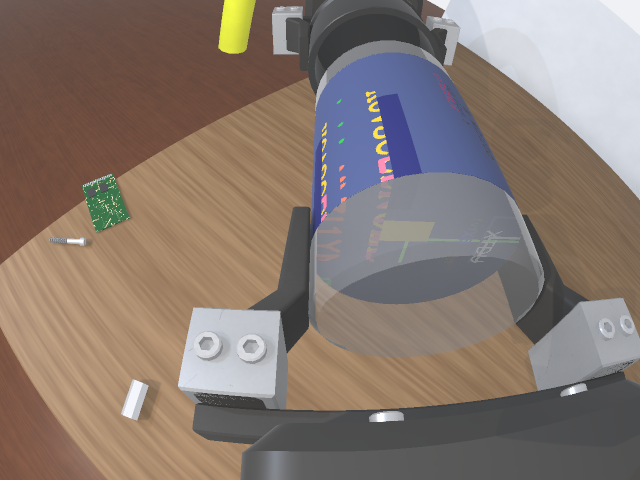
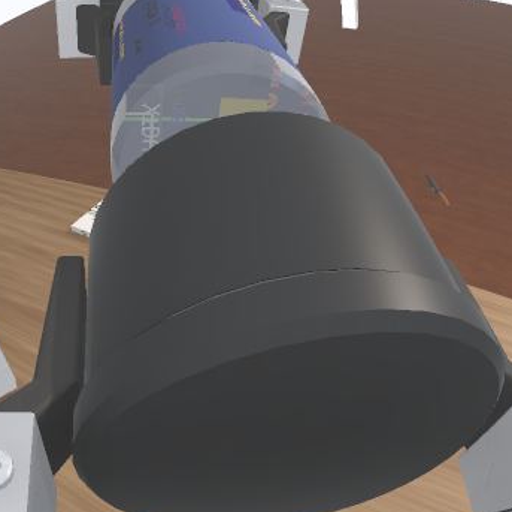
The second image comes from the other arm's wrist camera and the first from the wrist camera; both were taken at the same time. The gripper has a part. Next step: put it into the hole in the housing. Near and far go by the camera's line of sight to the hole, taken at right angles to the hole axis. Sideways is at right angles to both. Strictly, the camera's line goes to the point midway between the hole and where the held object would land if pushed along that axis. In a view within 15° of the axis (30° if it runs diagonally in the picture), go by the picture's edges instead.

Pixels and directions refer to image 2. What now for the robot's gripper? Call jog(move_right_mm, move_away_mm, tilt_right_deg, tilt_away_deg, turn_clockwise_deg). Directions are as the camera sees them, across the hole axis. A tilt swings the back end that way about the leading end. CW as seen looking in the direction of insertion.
jog(0.2, -0.4, 0, 0, 0)
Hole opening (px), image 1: [376, 70]
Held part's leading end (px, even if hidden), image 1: [385, 102]
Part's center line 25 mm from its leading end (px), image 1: [393, 136]
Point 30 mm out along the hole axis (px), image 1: [385, 101]
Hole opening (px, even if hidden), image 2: [250, 253]
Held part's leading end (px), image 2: [227, 171]
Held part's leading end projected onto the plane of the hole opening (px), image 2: [250, 255]
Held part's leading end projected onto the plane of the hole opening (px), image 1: [376, 71]
